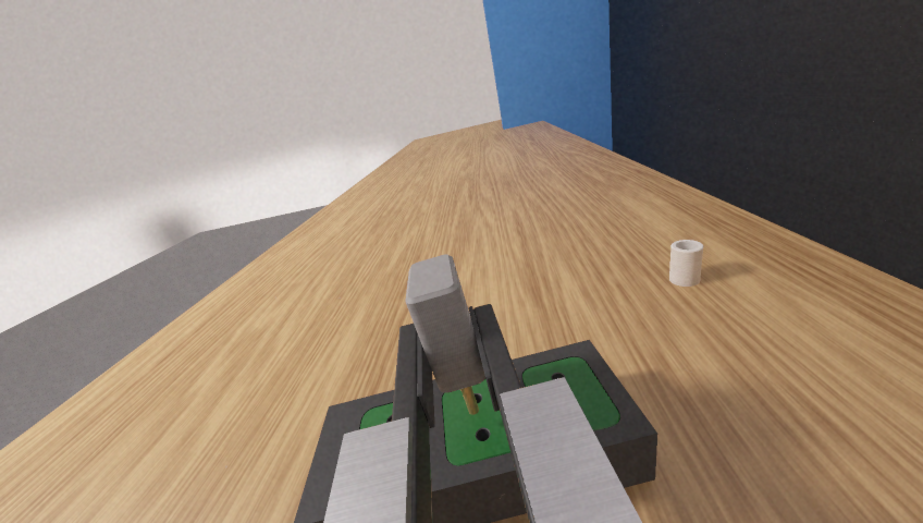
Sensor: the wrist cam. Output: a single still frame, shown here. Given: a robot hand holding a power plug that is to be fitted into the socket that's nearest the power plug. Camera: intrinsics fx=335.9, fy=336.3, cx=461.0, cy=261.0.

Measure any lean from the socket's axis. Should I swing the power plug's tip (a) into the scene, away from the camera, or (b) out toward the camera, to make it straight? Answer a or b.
a
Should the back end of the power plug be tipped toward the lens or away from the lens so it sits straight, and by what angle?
Toward the lens, 4°
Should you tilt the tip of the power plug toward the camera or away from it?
away
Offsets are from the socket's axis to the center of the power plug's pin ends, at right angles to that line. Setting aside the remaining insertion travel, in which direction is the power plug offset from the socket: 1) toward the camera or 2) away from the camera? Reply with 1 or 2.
2
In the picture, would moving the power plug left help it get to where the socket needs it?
No
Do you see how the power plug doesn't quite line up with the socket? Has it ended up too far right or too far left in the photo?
It's ended up too far left.
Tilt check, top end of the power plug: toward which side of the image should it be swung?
Right
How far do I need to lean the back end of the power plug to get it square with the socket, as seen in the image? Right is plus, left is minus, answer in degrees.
2°
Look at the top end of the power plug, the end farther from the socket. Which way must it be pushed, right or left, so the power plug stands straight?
Right
